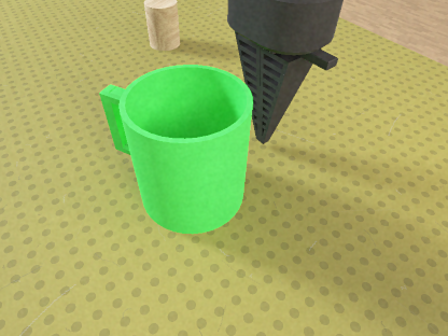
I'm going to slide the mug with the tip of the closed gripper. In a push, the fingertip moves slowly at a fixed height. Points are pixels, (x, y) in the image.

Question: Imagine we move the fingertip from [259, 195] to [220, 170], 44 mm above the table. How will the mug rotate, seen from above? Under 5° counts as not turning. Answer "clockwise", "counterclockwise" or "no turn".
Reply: no turn
